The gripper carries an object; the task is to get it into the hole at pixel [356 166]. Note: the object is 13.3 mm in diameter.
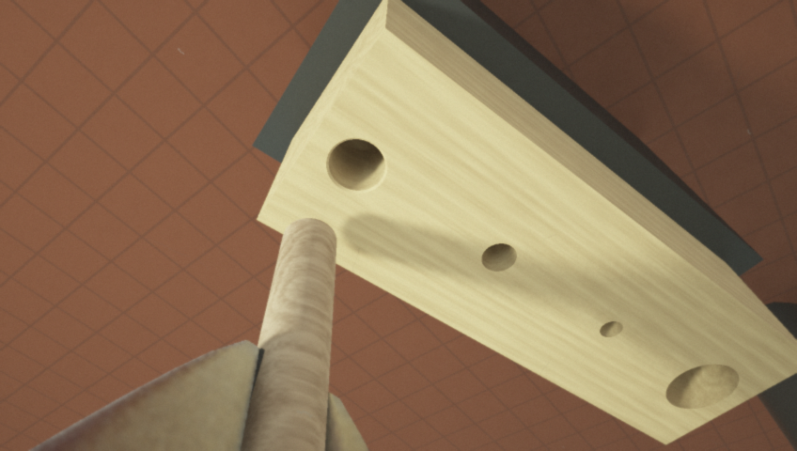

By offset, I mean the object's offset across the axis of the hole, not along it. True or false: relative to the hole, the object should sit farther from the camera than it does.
False
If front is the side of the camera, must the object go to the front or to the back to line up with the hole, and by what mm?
To the front, 17.7 mm.
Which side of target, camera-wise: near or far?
Far.
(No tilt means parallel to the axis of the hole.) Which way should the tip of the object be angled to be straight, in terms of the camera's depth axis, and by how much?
Toward the camera, 2°
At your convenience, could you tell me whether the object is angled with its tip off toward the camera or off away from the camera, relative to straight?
Away
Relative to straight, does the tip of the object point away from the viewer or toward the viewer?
away
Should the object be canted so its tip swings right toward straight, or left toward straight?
Right
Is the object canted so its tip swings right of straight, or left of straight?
Left
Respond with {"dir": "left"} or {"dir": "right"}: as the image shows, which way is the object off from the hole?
{"dir": "left"}
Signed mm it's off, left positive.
7.5 mm
